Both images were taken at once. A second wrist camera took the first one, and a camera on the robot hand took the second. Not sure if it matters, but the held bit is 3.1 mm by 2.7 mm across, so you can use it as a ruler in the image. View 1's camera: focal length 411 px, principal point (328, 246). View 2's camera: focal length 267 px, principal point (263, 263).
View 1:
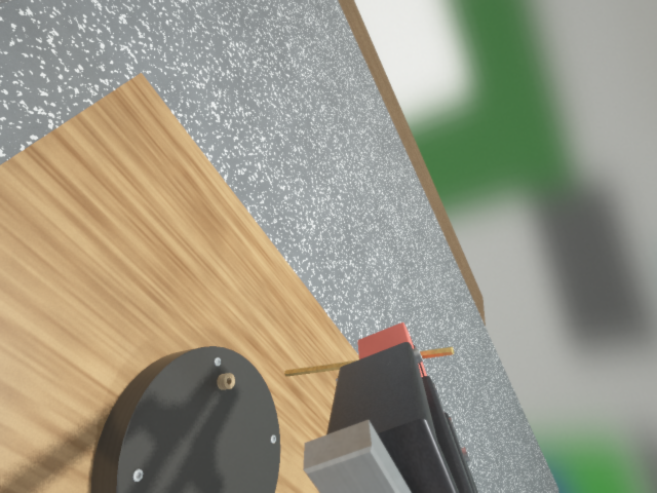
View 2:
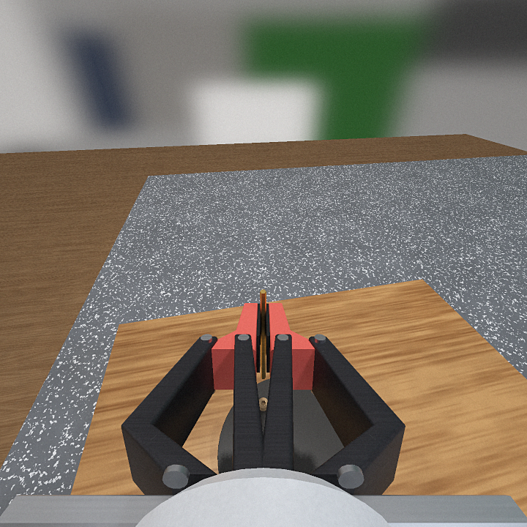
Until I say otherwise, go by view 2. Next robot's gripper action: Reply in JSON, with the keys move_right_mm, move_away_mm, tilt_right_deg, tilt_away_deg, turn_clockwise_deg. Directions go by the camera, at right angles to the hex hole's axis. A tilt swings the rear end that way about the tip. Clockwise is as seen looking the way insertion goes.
{"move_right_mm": 0.0, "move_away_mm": 0.0, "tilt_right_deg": 0, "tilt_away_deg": 0, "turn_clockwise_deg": 0}
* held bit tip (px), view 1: (286, 373)
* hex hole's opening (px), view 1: (229, 380)
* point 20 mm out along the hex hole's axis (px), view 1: (261, 376)
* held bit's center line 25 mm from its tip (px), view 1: (333, 366)
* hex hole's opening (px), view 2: (263, 402)
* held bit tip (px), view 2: (263, 377)
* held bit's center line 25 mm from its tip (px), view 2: (263, 354)
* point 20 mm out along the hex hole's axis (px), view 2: (263, 388)
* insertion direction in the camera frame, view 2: [0.00, 0.80, 0.61]
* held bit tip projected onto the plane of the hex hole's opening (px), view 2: (263, 402)
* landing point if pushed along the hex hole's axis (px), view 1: (229, 380)

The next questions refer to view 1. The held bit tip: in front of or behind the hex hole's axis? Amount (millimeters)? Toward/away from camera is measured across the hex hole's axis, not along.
0 mm
